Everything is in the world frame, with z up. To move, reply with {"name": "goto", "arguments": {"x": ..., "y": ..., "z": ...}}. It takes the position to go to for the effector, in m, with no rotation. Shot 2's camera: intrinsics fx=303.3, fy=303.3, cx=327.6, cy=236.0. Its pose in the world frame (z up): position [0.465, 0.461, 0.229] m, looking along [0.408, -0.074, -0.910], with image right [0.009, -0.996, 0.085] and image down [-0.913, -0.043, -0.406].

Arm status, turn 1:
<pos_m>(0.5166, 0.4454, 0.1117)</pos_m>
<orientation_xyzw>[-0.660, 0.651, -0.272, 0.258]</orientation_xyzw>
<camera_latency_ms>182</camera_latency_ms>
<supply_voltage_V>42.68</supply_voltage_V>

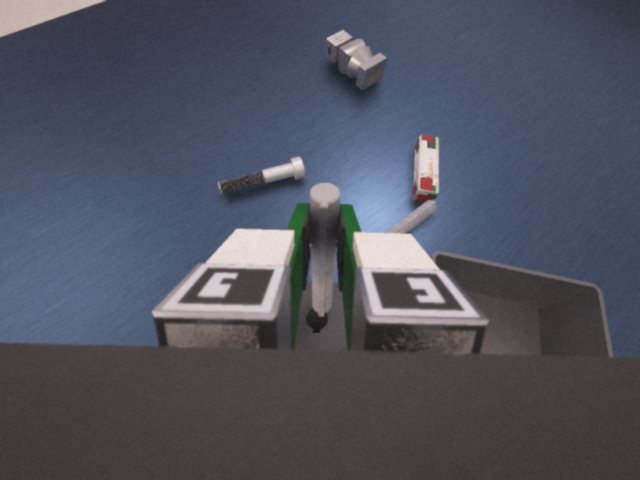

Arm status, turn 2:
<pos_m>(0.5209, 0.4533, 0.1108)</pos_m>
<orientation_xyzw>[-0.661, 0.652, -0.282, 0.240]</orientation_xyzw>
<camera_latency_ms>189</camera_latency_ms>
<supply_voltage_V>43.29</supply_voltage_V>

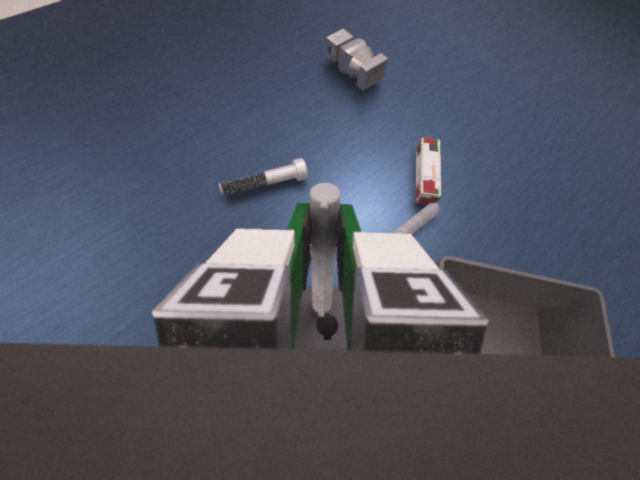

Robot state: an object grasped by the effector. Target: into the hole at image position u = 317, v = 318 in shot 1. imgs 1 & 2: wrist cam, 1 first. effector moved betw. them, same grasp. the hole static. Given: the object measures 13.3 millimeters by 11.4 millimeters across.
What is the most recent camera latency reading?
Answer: 189 ms

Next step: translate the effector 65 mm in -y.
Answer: {"name": "goto", "arguments": {"x": 0.5209, "y": 0.3883, "z": 0.1108}}

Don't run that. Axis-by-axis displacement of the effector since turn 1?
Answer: (0.0043, 0.0079, -0.0009)
